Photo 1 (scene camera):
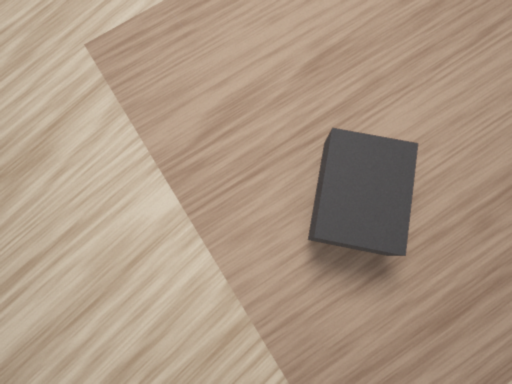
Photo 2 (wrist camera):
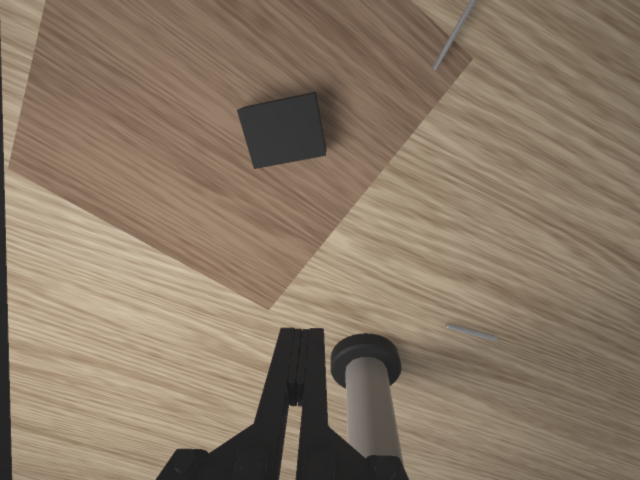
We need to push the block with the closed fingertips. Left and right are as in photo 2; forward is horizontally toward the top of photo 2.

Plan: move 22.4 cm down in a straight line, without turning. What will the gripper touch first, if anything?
The table
